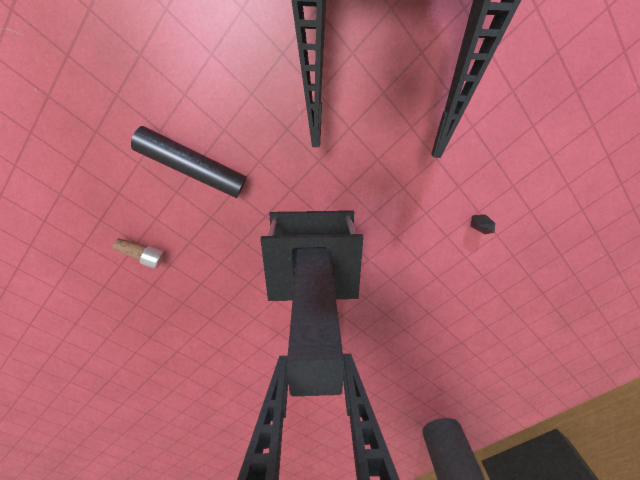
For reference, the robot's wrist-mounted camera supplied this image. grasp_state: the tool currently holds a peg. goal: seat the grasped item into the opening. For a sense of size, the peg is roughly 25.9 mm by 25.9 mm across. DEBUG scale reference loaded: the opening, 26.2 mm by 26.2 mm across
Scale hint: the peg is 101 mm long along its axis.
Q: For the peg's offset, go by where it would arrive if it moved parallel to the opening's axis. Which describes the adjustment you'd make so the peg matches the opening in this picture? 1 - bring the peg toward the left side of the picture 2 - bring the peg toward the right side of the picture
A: 1
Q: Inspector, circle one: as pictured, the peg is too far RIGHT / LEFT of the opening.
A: Right
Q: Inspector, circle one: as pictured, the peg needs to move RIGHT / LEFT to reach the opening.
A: Left
